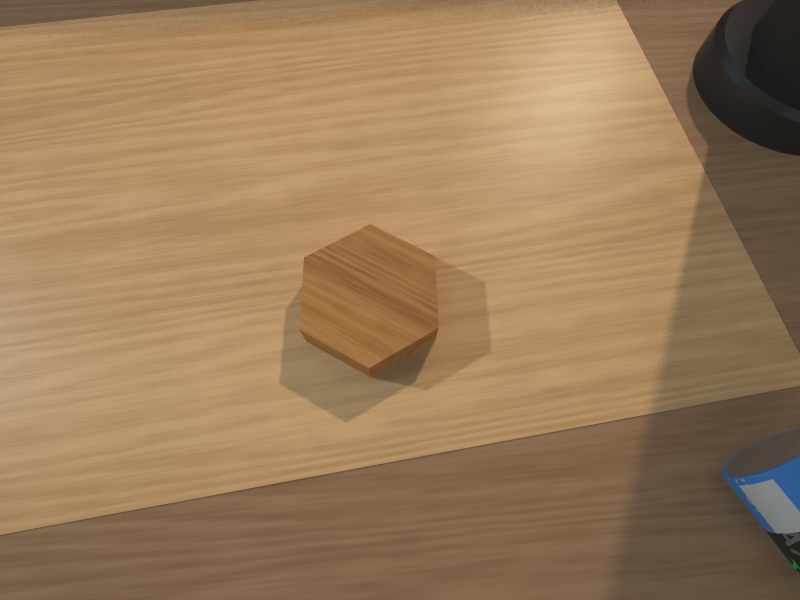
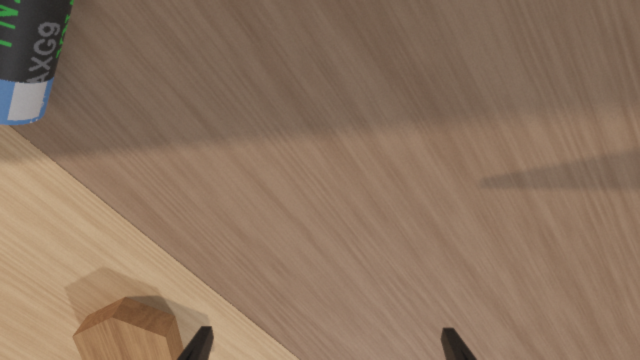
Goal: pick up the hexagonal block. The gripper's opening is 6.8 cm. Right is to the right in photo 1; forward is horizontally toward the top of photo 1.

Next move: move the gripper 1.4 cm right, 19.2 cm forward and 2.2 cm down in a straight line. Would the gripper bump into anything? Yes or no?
No
